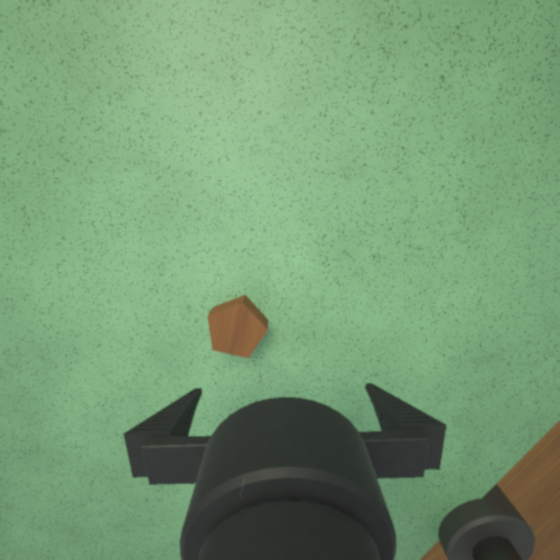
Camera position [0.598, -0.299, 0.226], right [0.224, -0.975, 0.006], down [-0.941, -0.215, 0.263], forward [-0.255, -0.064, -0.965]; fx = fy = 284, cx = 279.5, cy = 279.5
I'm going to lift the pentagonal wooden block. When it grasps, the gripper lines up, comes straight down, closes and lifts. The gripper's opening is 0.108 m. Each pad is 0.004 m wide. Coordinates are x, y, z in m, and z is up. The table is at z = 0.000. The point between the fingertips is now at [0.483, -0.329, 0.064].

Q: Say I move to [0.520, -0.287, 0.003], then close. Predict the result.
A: A finger catches its edge, and pushes it aside.

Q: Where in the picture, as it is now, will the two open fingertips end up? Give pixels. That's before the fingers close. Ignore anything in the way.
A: [177, 296] and [307, 292]

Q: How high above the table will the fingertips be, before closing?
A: 0.003 m

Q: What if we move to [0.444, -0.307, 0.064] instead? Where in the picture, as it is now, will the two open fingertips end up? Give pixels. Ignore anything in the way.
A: [162, 431] and [318, 426]

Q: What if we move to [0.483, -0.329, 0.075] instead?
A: [197, 402] and [370, 397]

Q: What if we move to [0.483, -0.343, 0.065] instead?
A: [222, 395] and [385, 391]

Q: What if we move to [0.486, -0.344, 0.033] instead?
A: [232, 364] and [372, 360]

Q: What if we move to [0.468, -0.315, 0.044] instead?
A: [186, 385] and [332, 381]

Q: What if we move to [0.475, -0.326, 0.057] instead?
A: [198, 393] and [355, 388]

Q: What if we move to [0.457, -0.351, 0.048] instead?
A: [230, 411] and [376, 407]

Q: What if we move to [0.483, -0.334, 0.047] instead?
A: [215, 376] and [364, 372]
